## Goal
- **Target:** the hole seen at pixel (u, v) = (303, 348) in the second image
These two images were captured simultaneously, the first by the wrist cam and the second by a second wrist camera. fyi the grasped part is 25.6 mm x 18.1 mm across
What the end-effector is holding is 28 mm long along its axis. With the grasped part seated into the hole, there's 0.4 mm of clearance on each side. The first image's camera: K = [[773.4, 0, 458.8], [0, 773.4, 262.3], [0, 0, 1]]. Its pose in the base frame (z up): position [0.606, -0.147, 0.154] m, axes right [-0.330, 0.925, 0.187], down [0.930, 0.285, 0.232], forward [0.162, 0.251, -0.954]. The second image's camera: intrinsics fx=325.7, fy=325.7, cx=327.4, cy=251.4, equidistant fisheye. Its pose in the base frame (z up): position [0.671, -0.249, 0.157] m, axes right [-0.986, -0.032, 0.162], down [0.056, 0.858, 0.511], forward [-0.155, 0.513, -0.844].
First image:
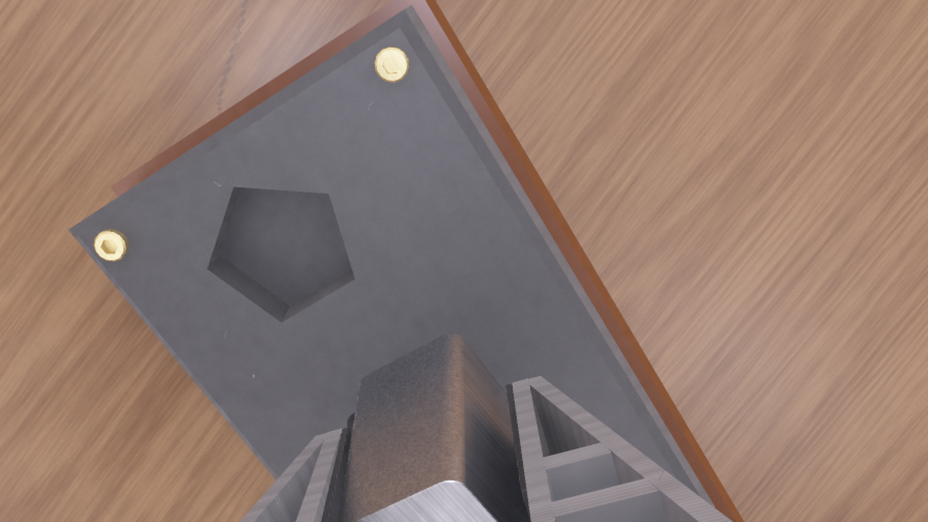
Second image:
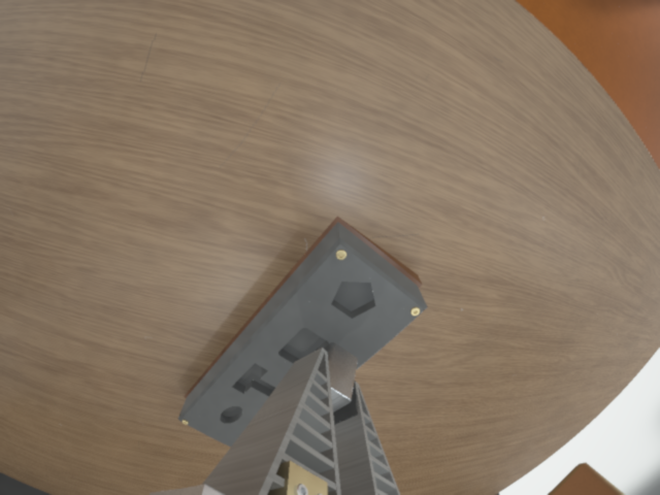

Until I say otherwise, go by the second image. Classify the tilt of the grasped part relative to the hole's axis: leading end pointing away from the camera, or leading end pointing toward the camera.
toward
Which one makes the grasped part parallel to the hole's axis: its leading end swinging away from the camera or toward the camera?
away
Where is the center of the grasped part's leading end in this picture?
[331, 361]
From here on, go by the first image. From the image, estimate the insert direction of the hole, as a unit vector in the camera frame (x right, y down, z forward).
[-0.01, -0.34, 0.94]
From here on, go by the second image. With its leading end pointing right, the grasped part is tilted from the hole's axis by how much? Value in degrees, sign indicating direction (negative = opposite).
11
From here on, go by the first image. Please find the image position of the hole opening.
[428, 451]
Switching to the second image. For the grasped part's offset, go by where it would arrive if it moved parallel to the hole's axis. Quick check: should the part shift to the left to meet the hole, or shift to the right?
It should shift to the left.
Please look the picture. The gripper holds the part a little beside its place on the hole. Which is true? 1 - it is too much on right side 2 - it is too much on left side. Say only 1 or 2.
1
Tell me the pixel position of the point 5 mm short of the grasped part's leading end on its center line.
[329, 368]
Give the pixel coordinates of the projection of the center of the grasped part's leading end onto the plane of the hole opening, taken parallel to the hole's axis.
[330, 347]
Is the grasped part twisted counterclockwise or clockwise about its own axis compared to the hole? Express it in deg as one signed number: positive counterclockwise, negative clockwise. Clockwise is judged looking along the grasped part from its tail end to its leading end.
1
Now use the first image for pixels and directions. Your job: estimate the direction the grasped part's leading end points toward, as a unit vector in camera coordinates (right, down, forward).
[-0.01, -0.52, 0.85]
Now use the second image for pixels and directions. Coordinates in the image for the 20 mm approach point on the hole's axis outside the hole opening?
[300, 373]
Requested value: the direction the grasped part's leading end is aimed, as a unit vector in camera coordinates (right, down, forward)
[0.18, -0.45, 0.88]
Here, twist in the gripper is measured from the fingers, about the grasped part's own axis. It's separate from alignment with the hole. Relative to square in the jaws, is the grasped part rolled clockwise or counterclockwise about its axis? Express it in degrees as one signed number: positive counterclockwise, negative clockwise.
16
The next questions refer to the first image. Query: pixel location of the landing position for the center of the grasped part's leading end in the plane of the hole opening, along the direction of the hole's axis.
[451, 373]
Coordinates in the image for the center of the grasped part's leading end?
[451, 410]
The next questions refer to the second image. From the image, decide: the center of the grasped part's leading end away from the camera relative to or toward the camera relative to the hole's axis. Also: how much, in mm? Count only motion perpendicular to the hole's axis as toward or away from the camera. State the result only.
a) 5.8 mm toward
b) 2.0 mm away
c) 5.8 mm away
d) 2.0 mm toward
d
